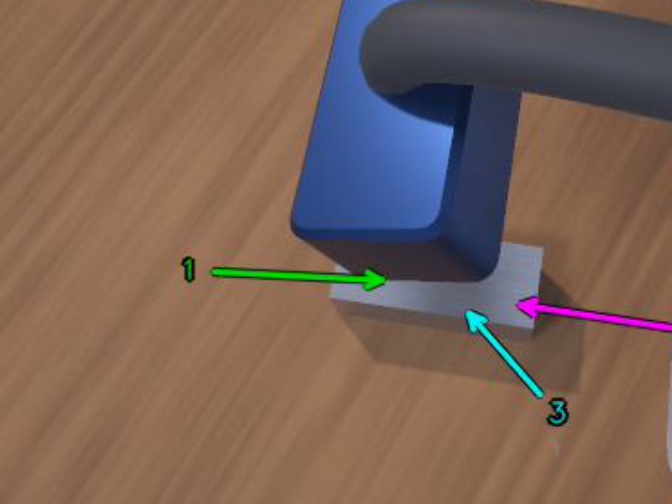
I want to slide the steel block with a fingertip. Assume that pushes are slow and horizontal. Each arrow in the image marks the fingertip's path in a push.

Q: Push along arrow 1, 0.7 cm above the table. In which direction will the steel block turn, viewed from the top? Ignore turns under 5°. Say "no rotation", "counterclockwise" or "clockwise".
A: no rotation
